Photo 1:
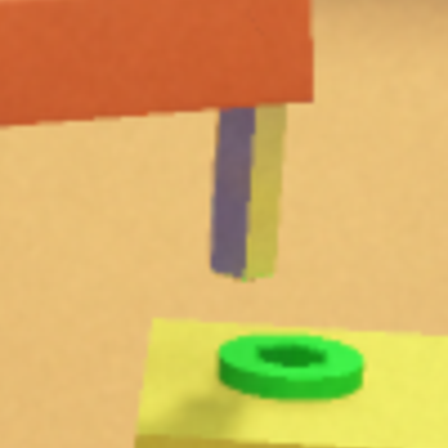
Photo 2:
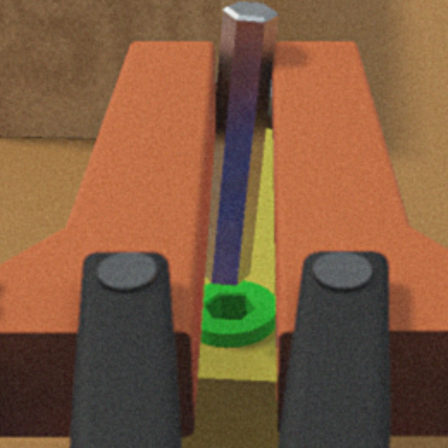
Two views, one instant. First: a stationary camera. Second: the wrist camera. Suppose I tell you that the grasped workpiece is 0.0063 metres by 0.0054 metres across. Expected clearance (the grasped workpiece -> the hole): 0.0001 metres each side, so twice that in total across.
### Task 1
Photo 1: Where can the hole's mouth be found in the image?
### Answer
(291, 355)
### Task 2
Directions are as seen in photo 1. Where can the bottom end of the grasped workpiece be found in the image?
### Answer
(241, 268)
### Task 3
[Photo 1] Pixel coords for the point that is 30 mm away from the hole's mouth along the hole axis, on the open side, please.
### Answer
(314, 11)
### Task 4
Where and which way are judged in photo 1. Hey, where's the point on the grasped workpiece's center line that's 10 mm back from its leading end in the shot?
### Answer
(248, 159)
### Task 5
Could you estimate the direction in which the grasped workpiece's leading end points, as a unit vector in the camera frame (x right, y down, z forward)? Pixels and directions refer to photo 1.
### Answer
[0.02, 0.91, 0.41]
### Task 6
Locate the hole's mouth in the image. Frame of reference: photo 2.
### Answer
(230, 305)
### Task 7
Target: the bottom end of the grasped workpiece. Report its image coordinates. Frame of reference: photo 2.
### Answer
(224, 274)
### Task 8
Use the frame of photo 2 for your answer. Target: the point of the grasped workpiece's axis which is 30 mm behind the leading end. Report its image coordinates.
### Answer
(247, 46)
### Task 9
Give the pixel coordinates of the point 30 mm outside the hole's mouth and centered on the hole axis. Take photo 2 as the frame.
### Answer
(222, 89)
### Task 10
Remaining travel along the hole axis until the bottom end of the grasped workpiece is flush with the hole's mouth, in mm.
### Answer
7.5 mm
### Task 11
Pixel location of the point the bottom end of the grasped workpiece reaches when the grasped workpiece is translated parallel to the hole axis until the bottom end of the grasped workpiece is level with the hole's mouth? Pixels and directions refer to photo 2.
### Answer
(226, 326)
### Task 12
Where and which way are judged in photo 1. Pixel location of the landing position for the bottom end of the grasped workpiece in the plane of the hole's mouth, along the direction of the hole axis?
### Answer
(236, 352)
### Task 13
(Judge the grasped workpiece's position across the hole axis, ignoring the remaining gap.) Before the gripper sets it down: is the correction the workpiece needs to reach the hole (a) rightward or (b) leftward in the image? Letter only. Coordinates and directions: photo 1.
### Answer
a
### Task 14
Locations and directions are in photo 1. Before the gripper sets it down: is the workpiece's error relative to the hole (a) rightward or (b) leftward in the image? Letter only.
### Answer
b
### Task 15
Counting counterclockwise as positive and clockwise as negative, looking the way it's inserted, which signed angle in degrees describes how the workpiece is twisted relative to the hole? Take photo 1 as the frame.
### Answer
6°
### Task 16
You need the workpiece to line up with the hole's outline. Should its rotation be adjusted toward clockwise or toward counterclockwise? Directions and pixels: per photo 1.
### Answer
It should be adjusted toward clockwise.
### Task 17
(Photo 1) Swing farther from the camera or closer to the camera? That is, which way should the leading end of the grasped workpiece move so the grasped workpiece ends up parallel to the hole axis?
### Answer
closer
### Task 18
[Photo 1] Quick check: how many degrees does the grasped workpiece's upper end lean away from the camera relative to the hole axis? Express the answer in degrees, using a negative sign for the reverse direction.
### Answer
-7
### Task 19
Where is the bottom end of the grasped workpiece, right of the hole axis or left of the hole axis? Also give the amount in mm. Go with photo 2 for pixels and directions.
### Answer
left, 0.5 mm
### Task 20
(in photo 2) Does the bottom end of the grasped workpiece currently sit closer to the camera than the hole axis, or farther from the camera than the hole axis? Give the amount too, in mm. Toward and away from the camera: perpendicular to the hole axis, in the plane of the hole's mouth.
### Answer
closer, 4.6 mm
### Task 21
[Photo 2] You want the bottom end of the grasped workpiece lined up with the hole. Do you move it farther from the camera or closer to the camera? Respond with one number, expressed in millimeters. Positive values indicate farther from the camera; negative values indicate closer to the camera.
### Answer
4.6
